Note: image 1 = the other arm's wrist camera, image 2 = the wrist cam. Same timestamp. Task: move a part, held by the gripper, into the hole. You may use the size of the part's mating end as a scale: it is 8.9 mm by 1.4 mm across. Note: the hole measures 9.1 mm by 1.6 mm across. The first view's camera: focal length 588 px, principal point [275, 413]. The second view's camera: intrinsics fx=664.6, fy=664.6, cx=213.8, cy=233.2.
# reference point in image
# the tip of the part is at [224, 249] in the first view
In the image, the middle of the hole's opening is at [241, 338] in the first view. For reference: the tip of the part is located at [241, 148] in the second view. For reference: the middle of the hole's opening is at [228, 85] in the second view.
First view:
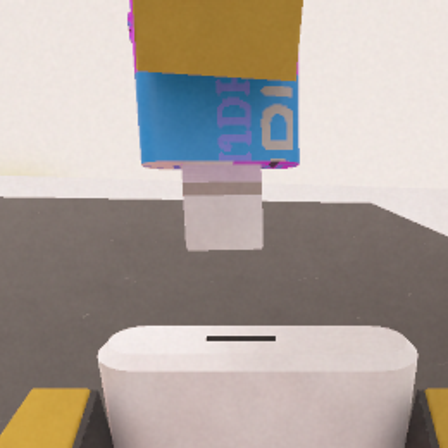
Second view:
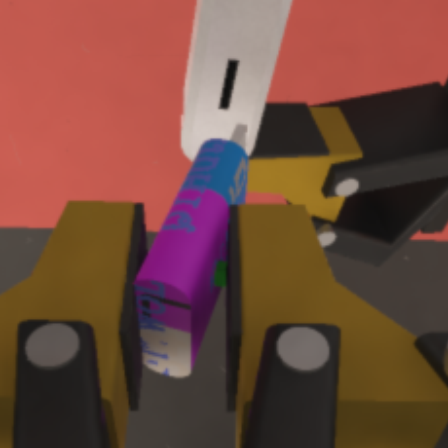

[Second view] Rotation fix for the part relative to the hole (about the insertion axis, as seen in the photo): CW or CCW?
CW
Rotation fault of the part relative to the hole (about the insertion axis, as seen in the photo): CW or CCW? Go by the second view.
CCW
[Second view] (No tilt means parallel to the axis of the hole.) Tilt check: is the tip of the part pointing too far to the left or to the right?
right
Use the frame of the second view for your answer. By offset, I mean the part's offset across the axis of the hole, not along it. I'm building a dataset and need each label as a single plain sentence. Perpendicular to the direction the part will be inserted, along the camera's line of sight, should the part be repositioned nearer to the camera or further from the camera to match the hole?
It should be repositioned nearer to the camera.
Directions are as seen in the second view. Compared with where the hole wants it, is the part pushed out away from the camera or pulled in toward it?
Pushed out
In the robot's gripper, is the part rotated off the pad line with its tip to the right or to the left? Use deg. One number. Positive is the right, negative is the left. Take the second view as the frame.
17
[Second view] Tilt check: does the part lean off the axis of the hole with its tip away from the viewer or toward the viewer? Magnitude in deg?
Away, 2 degrees
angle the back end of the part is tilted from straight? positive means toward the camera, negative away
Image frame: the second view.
+2°
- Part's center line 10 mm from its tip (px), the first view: [221, 157]
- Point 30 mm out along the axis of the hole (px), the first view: [232, 72]
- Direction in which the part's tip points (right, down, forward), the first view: [0.02, 0.96, 0.26]
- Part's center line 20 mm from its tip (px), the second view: [197, 252]
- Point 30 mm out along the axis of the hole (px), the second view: [228, 237]
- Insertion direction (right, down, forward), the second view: [0.01, -0.75, 0.66]
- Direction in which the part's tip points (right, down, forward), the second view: [0.29, -0.70, 0.65]
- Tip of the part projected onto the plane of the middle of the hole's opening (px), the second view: [239, 94]
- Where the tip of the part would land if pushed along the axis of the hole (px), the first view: [229, 344]
